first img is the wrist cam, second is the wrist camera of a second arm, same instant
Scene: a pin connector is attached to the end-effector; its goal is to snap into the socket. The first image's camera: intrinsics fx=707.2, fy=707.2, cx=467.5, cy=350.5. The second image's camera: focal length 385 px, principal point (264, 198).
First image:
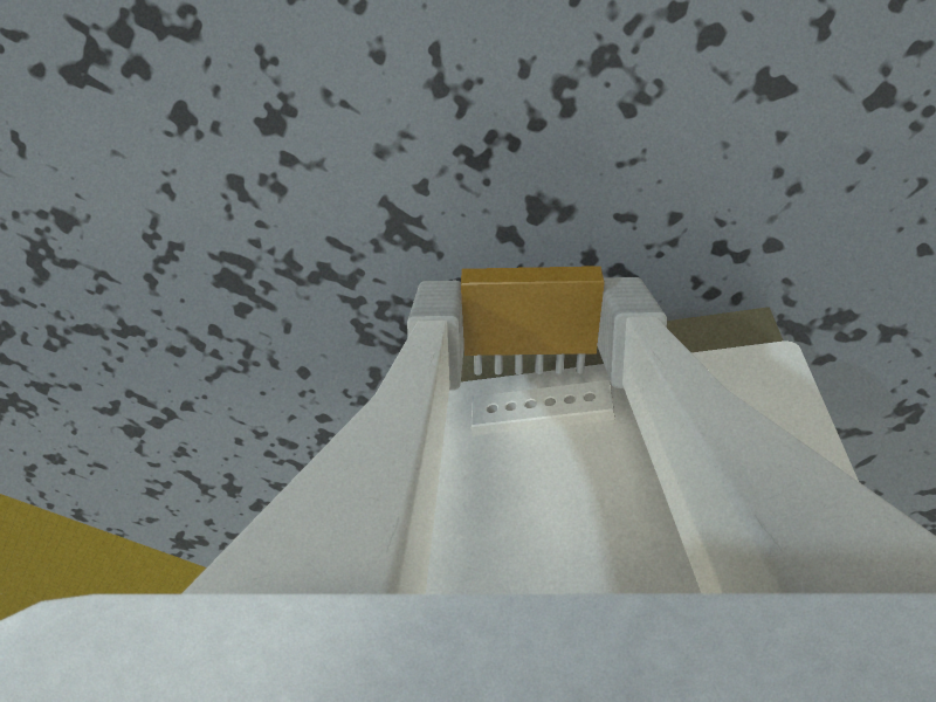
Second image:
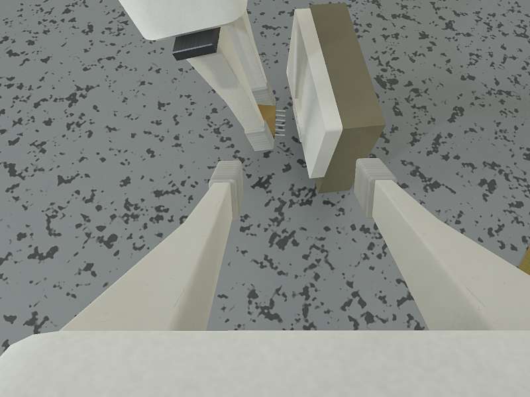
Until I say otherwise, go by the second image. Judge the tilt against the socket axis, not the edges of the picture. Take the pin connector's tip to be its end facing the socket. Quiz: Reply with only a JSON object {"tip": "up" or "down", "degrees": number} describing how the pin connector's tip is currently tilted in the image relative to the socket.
{"tip": "down", "degrees": 9.1}

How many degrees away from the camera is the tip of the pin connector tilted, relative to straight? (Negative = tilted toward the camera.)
-6.5°

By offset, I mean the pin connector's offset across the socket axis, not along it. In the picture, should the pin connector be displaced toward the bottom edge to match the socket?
No

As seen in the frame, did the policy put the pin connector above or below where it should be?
Below
